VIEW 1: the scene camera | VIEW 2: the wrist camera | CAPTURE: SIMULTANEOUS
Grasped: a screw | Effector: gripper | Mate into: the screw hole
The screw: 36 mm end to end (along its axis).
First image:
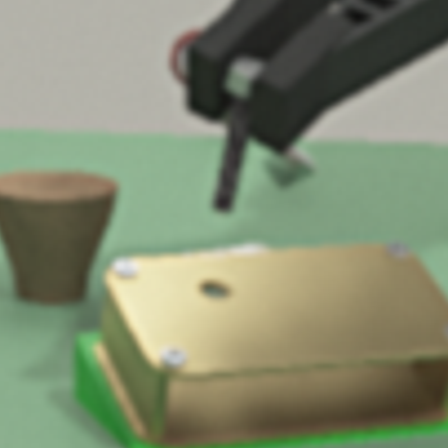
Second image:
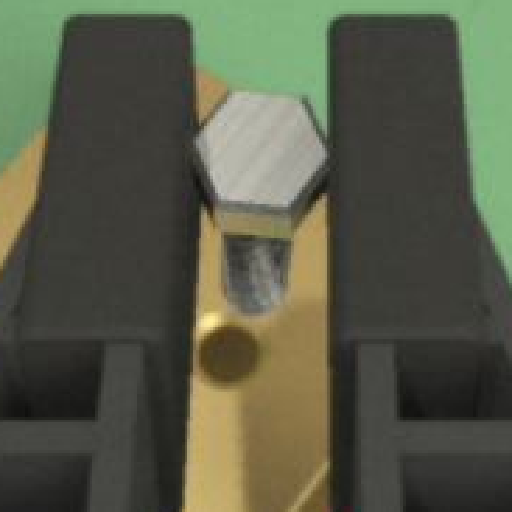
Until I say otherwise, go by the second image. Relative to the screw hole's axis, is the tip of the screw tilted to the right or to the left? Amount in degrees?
left, 2°
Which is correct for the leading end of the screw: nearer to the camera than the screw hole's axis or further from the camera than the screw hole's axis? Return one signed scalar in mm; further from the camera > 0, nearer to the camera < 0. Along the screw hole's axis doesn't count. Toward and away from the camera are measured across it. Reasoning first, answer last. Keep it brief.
The second image: tip at (254, 286), screw hole at (228, 349)
The first image: tip at (221, 209), screw hole at (214, 289)
Let g be the gap along the axis, d the offset away from the second image's camera, and s the offset to the right in the second image
s ≈ 3.0 mm
In the second image it looks 5.3 mm out along the axis: 0.39 g + 0.92 d - 0.02 s = 5.3
In the first image it looks 18.8 mm out along the axis: 0.84 g - 0.5 d + 0.22 s = 18.8
Solving: g = 20.0 mm, d = -2.7 mm
Final answer: -2.7
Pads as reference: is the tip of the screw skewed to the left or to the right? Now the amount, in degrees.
left, 2°
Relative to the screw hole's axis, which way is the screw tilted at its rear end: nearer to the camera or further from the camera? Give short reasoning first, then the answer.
Tip at (254, 286)
30 mm back along its center line: (259, 176)
If it were straight, that would be at (243, 117)
The difference has a component of 57.4 px nearer to the camera
At about 11.77 px/mm, that's 57.4 / 11.77 = 4.9 mm
Its rear end leans asin(4.9 / 30) = 9° that way, so its tip points further from the camera
Final answer: nearer
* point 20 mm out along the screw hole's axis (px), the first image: (227, 219)
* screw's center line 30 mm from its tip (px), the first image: (247, 91)
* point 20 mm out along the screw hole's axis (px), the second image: (219, 263)
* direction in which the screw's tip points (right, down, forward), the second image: [-0.04, 0.38, 0.92]
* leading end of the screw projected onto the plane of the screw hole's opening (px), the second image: (259, 371)
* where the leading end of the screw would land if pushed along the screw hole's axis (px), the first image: (209, 280)
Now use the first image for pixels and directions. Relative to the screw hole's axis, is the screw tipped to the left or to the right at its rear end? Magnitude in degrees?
right, 2°
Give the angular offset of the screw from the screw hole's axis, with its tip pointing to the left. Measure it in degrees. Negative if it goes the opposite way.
+2
